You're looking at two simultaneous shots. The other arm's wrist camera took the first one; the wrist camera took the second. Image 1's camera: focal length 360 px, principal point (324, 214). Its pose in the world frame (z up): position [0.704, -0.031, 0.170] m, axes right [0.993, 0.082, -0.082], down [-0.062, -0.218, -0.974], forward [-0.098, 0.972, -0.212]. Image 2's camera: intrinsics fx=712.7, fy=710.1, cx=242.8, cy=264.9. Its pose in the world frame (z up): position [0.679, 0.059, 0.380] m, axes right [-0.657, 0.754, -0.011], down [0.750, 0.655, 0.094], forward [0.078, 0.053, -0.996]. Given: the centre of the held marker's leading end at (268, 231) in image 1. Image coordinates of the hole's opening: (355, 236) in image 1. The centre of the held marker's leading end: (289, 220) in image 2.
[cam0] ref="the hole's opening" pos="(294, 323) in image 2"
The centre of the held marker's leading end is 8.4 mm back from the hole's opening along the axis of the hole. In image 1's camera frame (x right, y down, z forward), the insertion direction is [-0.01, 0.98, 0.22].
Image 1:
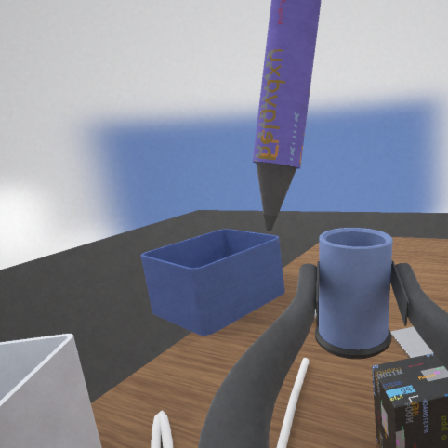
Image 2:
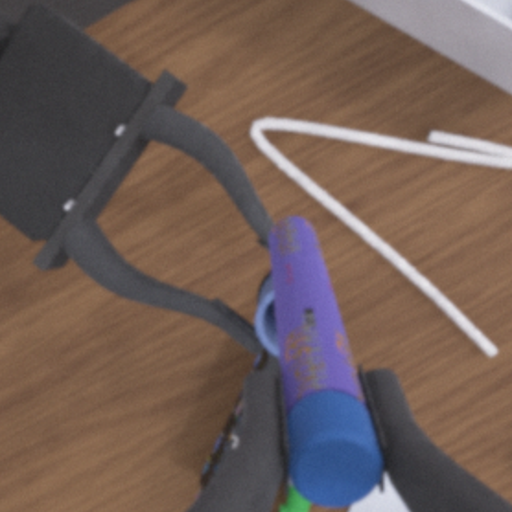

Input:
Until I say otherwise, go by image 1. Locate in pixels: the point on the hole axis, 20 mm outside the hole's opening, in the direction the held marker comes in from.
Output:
(357, 183)

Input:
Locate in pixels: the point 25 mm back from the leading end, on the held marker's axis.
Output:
(278, 149)

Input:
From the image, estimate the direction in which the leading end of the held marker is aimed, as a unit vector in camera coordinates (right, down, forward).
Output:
[-0.13, 0.99, 0.05]

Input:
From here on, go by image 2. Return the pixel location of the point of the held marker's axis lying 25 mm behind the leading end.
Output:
(293, 244)

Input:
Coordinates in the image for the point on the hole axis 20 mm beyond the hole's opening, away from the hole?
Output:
(294, 337)

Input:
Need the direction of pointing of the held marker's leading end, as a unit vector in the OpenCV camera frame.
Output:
[0.01, -0.35, 0.94]

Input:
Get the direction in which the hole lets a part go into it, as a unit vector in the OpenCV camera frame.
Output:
[0.07, -0.16, 0.98]

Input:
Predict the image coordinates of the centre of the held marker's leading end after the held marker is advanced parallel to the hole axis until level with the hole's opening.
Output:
(289, 217)

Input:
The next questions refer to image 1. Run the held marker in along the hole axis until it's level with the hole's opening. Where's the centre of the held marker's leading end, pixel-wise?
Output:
(269, 257)

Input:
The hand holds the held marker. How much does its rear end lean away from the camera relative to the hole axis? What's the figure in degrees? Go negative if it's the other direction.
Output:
9

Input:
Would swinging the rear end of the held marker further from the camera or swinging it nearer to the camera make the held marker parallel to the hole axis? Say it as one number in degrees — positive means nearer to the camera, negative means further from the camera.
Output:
9

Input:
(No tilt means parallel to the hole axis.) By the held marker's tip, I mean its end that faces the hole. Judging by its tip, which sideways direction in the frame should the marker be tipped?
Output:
Right

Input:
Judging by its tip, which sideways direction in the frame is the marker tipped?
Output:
Left

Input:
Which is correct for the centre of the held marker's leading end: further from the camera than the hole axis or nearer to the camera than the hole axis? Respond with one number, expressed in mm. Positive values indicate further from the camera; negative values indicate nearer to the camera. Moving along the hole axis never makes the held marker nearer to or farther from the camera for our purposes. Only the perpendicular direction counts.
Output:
-23.1

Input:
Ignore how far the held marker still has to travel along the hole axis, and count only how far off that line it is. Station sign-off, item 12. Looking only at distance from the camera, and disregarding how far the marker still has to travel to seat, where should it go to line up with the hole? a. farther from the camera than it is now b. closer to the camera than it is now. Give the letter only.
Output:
a

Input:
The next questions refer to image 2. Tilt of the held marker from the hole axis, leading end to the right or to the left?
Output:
left

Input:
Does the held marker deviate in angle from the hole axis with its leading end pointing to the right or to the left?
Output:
left

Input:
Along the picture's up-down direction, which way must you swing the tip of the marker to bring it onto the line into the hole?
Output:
Downward

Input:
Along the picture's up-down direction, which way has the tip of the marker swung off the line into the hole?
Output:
Upward
